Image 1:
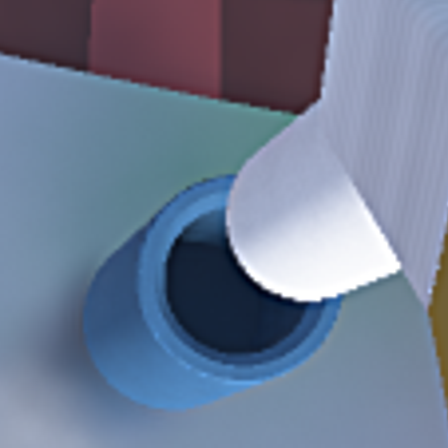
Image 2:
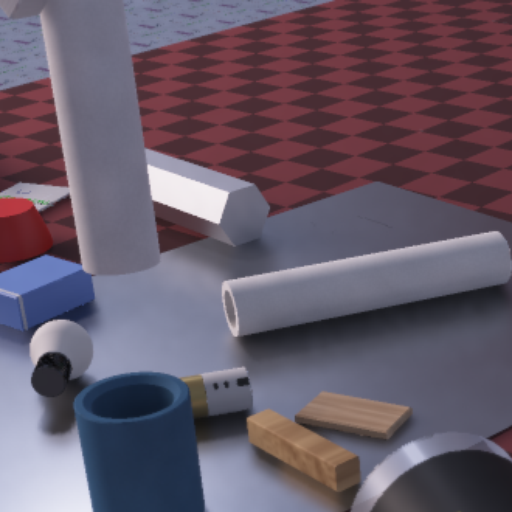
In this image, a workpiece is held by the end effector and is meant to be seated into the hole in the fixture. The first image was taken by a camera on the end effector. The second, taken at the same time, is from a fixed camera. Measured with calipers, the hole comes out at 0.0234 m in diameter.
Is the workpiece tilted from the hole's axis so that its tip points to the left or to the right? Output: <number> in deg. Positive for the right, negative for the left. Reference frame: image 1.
3
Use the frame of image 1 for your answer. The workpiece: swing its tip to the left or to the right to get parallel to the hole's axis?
Left
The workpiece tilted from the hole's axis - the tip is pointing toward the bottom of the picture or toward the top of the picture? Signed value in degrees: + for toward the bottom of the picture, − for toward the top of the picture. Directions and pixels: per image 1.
-4
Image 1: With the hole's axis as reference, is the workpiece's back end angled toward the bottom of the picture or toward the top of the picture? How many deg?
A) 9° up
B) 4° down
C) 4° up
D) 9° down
B
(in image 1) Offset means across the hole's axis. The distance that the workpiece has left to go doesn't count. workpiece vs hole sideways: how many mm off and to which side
4 mm, left
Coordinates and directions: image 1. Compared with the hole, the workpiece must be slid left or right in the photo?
Right
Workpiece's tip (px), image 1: (308, 216)
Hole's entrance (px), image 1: (243, 277)
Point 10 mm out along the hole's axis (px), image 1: (264, 263)
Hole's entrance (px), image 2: (131, 396)
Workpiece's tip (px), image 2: (122, 263)
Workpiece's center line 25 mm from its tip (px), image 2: (107, 173)
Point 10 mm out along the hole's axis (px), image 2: (126, 364)
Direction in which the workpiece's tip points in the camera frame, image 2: [0.06, 0.91, 0.41]
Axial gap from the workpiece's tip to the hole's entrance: 39 mm
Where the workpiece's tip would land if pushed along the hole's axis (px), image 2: (141, 390)
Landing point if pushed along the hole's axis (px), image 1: (218, 277)
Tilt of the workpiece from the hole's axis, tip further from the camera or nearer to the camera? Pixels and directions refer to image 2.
Nearer
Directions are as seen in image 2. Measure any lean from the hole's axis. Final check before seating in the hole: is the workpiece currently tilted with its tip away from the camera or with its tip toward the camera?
It is tilted with its tip 5° toward the camera.
